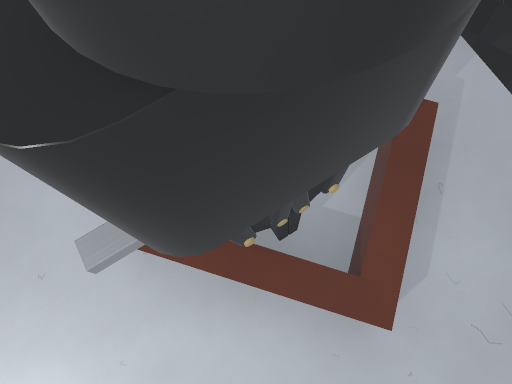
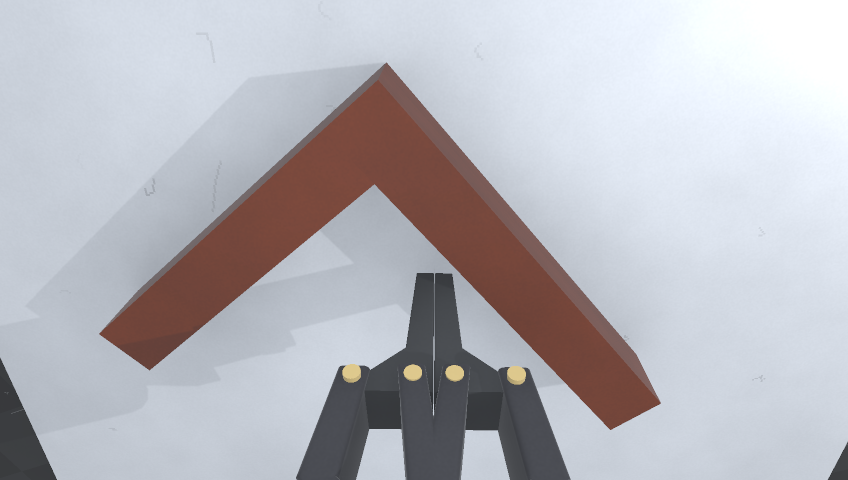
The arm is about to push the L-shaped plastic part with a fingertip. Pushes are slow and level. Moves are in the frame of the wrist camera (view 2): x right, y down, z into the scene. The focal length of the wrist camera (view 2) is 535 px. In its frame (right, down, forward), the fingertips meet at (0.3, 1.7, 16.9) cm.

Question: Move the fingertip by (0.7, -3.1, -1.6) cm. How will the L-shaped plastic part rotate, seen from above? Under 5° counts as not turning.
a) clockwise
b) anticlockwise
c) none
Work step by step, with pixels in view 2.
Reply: The push goes from (434, 292) to (461, 190).
In view 2, it goes mostly up.
The center of mass is at (395, 255).
The push's line passes right of the center of mass.
Pushing up, right of the center of mass, turns it counterclockwise.
Answer: b
